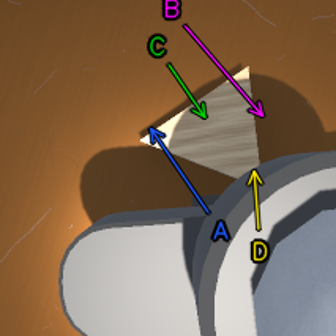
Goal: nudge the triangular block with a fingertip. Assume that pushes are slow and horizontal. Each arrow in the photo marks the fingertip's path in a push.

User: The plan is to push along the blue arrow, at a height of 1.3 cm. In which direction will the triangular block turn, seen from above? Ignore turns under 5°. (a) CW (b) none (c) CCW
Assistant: a

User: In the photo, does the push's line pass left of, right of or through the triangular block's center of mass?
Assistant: Left of it

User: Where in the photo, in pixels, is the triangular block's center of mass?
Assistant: [215, 132]

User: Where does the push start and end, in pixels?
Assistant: From [208, 212] to [151, 128]
